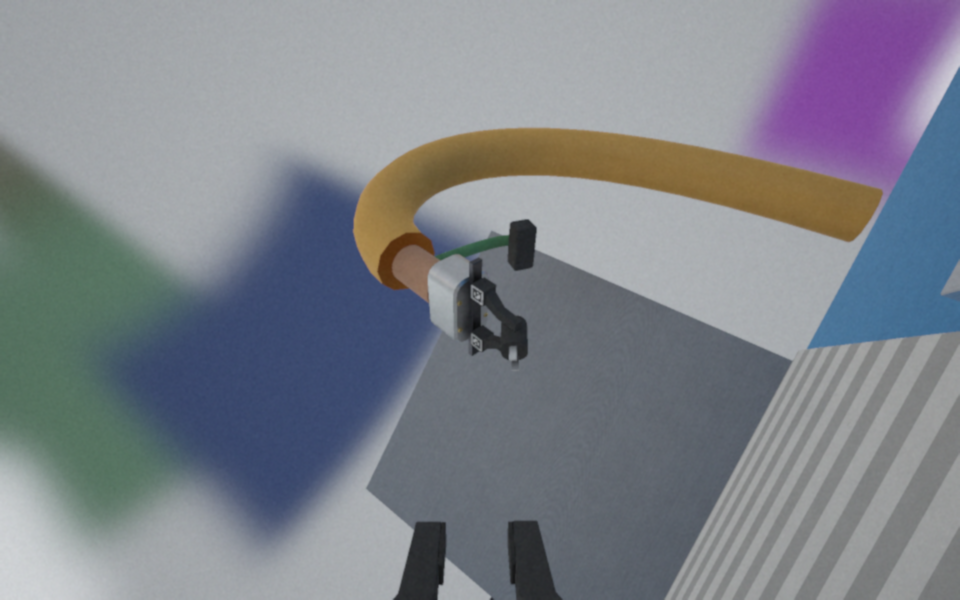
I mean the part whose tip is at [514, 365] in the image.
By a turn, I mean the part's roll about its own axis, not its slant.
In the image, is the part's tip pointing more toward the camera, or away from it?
toward
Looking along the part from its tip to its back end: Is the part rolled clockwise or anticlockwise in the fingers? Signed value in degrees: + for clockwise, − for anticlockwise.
-13
